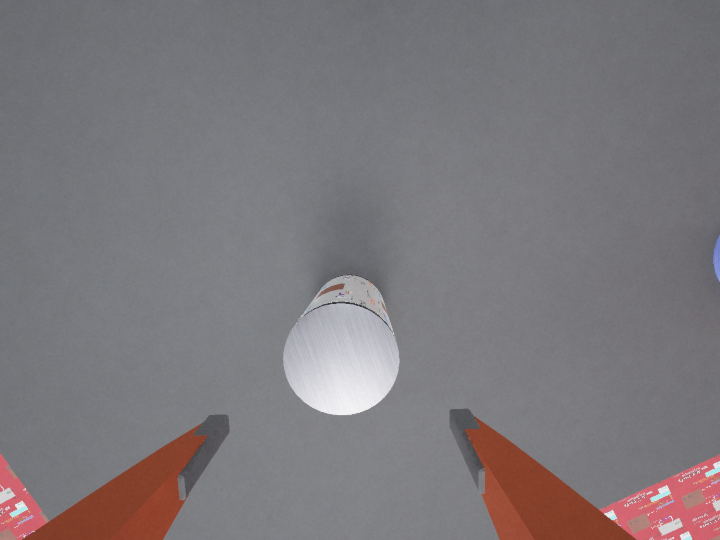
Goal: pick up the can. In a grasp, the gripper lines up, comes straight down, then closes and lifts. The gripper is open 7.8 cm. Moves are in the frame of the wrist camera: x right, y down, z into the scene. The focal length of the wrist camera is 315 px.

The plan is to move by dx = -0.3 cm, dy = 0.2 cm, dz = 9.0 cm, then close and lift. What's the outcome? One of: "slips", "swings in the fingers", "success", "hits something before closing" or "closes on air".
success
